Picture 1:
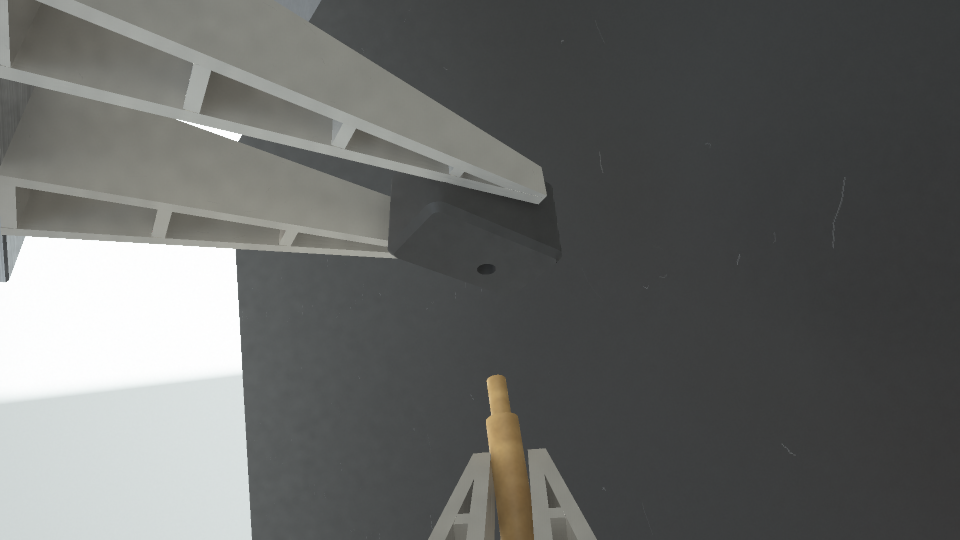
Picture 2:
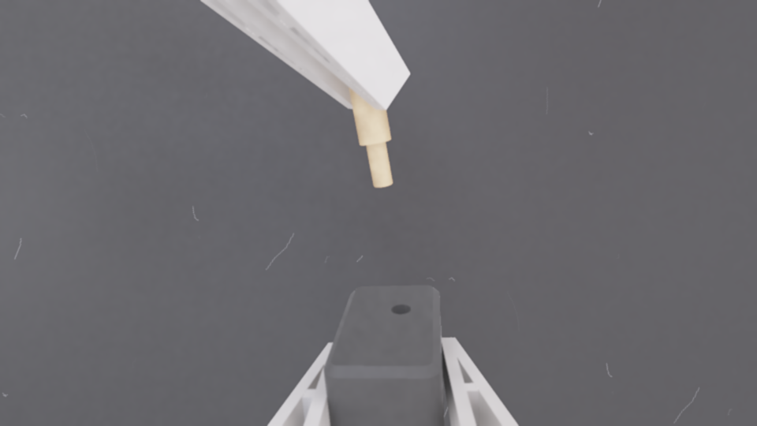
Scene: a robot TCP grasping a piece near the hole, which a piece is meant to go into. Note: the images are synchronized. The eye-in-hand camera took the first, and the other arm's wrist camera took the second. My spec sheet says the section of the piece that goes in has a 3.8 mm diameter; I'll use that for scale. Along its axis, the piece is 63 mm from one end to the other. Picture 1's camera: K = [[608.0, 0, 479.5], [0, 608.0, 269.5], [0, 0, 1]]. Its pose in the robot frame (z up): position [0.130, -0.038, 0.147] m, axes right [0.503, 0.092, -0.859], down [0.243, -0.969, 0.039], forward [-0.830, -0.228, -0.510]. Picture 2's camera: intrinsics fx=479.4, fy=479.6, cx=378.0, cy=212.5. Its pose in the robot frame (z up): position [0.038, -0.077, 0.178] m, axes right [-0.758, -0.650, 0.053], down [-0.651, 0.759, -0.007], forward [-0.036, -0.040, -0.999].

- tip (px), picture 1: (496, 379)
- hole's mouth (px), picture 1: (486, 269)
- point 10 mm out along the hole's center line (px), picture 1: (488, 307)
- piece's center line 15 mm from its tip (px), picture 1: (506, 452)
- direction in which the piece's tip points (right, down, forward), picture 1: [-0.11, -0.77, 0.63]
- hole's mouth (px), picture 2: (401, 309)
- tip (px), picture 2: (383, 185)
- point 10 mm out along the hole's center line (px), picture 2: (398, 265)
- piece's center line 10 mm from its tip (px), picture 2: (374, 134)
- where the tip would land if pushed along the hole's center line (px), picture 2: (392, 310)
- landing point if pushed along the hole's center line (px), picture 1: (489, 264)
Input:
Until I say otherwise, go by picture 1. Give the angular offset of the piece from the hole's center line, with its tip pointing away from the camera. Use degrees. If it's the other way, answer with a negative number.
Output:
4.6
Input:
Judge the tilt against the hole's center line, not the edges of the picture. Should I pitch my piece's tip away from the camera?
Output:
No.
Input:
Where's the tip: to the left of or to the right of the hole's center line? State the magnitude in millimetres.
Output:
right, 1 mm
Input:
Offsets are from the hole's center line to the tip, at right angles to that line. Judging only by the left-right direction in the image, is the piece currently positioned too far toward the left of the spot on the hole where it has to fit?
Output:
No
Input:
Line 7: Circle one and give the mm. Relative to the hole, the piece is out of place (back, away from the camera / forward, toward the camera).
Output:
Forward, toward the camera, 2 mm
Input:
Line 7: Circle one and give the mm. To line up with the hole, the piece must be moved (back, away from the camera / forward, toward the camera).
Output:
Back, away from the camera, 2 mm
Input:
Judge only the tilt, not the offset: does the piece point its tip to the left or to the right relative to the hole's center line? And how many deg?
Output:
left, 4.4 degrees
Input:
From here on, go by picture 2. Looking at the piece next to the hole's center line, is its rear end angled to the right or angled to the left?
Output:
left
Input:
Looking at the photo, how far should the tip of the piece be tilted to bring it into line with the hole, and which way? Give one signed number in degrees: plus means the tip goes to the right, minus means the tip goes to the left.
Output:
-6.2°
